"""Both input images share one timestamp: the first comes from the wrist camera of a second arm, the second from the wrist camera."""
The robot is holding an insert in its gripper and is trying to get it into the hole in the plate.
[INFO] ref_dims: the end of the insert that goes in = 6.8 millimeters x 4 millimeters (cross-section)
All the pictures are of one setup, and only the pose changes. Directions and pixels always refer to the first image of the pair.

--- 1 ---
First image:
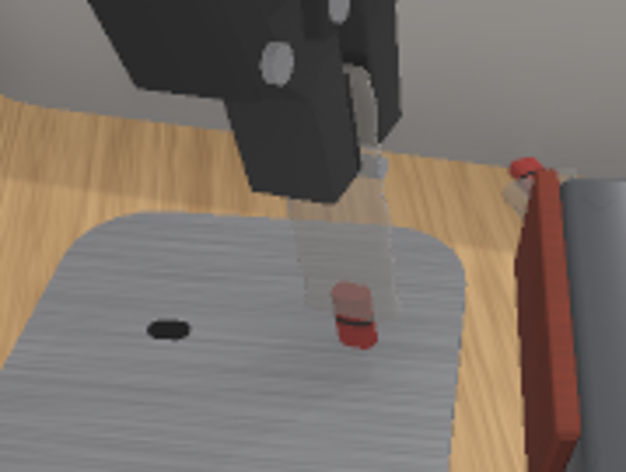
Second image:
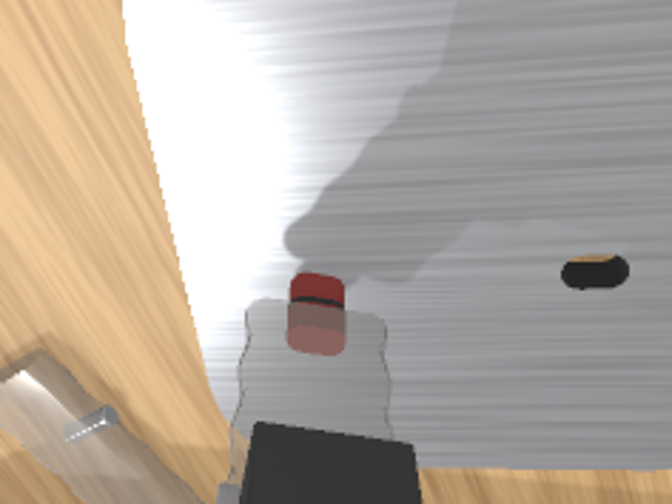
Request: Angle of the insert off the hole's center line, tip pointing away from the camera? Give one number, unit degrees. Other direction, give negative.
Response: -2

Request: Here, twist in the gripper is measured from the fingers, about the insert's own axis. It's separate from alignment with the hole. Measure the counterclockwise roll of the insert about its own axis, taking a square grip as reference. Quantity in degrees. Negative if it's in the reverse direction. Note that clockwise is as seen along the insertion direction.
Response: 0

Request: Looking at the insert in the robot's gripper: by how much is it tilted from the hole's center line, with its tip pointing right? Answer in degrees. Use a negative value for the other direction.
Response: 5
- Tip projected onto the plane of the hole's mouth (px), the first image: (358, 341)
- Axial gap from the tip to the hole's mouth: 0.5 mm

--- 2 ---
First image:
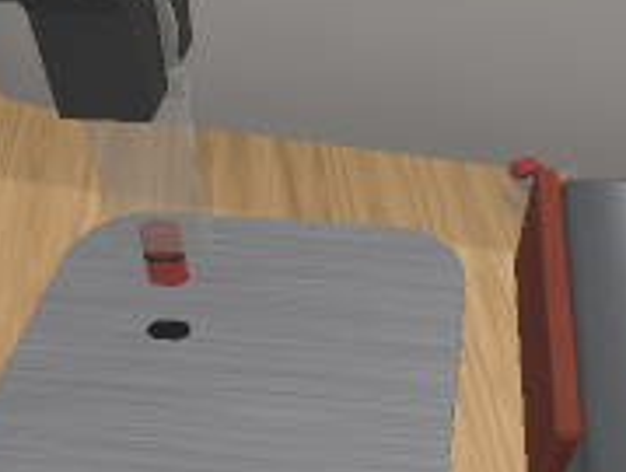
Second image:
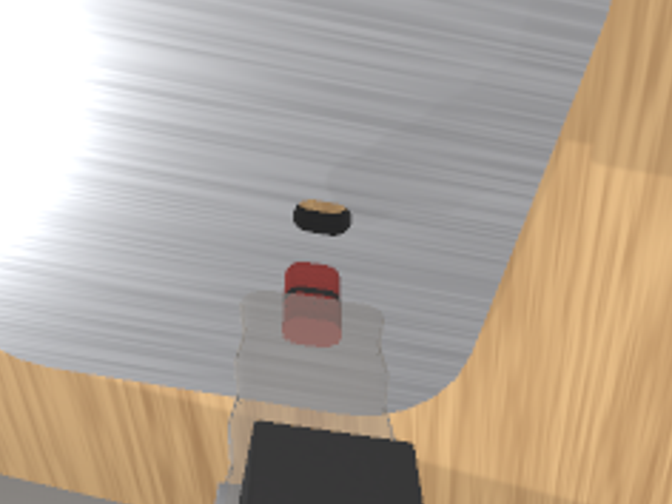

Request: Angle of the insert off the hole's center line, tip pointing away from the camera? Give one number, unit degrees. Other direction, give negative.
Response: -2

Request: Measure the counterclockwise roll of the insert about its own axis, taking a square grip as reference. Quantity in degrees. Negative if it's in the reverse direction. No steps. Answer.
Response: 0

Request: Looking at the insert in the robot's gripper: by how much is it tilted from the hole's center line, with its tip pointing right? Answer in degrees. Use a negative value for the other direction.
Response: 1
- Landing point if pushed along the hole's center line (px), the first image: (176, 318)
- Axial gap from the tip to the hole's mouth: 9.0 mm

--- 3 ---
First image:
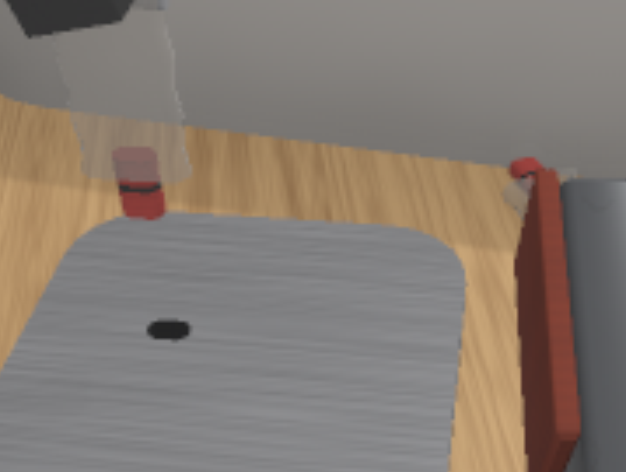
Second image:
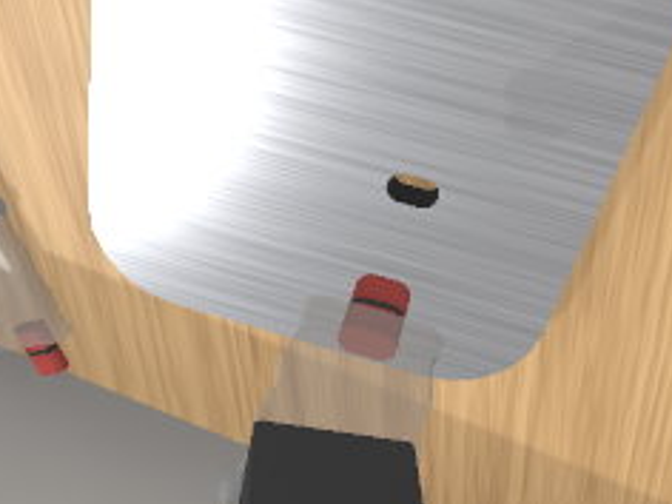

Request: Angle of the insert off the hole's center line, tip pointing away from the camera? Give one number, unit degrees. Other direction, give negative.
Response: 0

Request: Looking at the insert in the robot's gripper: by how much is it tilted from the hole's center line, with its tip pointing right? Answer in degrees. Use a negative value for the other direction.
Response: 0
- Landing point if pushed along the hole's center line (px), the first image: (168, 329)
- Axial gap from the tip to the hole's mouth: 25.1 mm

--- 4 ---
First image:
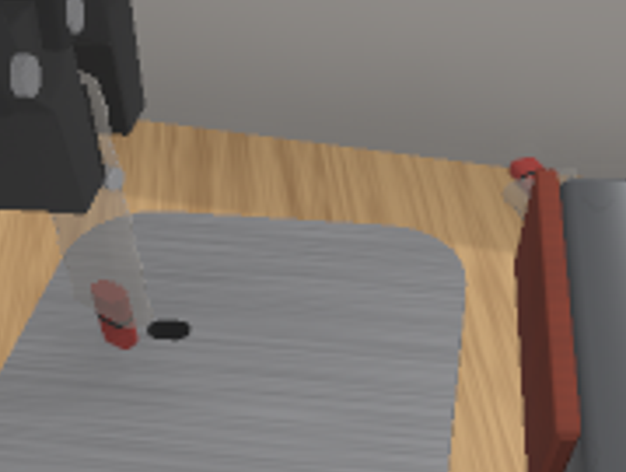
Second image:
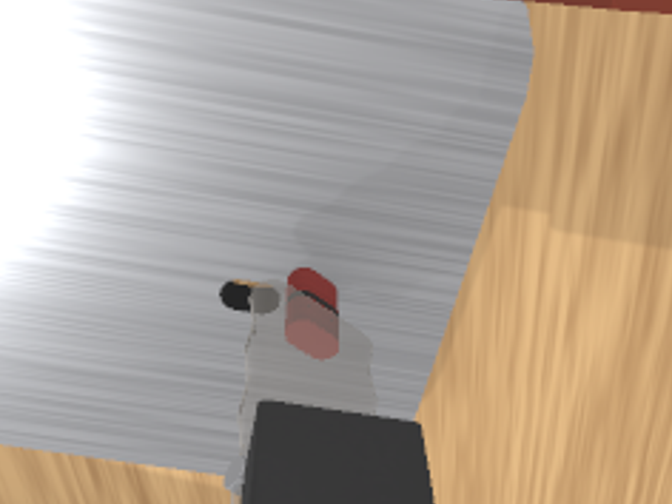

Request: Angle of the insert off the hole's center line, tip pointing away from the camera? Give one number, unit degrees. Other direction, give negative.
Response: 0

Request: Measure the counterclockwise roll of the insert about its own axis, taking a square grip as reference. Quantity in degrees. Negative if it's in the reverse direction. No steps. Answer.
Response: -29

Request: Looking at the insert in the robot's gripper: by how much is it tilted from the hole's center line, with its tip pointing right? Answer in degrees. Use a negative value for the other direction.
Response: 1
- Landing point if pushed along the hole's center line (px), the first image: (121, 340)
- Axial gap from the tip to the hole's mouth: 0.5 mm
